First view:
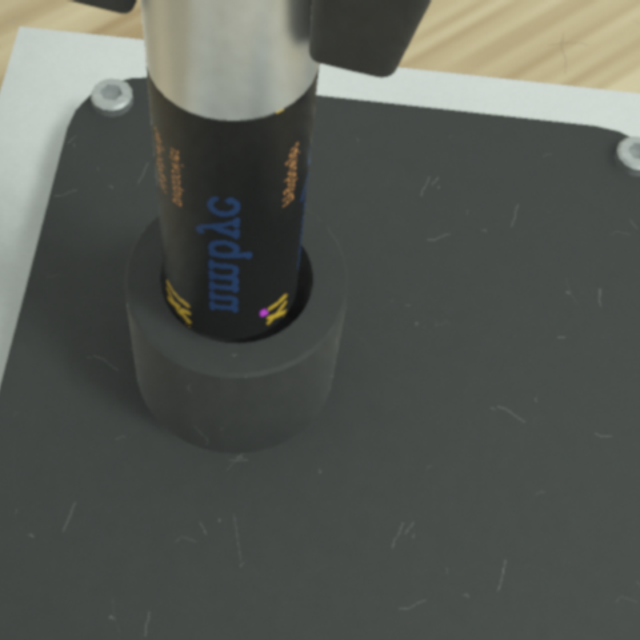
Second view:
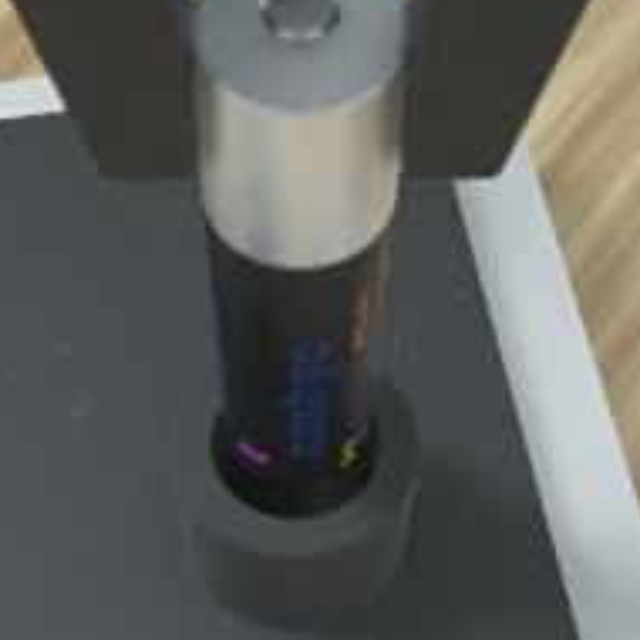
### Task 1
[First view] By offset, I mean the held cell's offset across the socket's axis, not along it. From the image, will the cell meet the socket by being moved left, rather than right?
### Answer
No
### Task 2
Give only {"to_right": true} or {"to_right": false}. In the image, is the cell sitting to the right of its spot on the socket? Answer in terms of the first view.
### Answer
{"to_right": false}
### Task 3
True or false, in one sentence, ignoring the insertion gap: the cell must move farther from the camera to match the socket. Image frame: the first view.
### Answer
True, it must move farther from the camera.
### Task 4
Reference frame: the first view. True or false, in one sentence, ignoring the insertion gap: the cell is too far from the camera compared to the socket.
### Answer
False, it is not too far from the camera.
